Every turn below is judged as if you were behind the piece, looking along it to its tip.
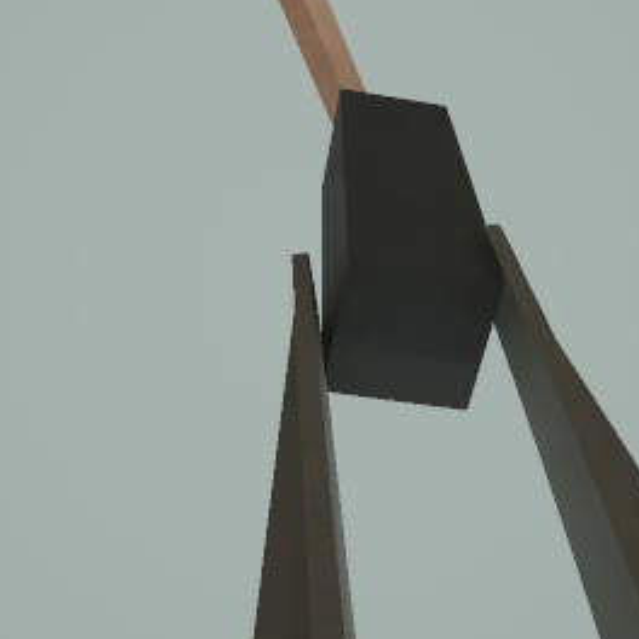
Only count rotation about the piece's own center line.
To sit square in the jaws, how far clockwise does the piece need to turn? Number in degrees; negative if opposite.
-17.7
